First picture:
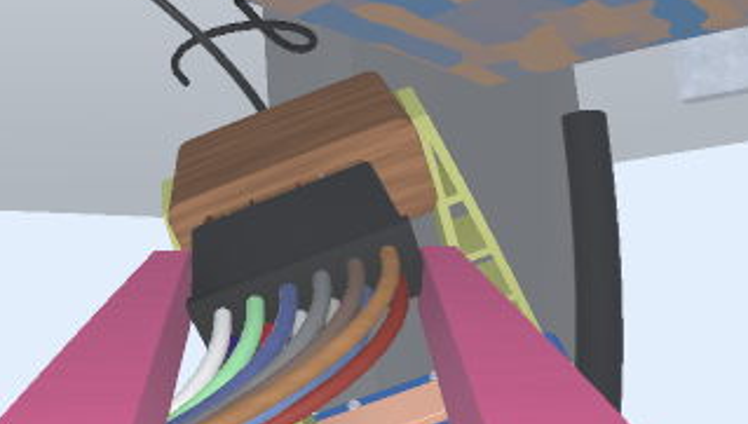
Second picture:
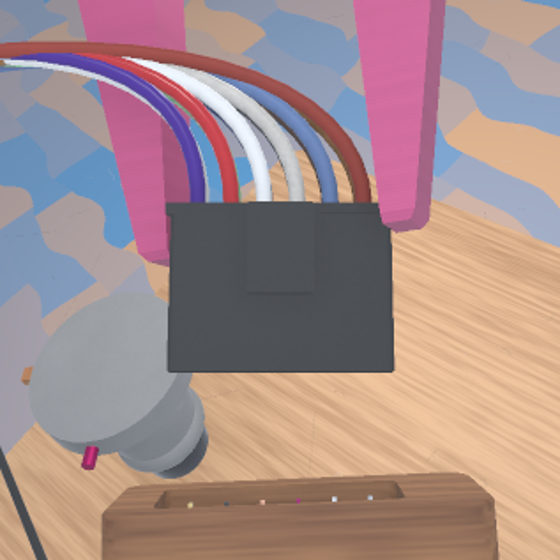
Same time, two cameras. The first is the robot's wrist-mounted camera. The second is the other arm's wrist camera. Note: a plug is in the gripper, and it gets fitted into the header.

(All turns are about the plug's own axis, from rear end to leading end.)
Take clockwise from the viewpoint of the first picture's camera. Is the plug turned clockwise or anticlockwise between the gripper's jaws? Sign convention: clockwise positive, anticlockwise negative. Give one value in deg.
-19.1

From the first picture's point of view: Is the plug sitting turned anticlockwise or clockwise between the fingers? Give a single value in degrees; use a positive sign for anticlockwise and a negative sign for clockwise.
19.1
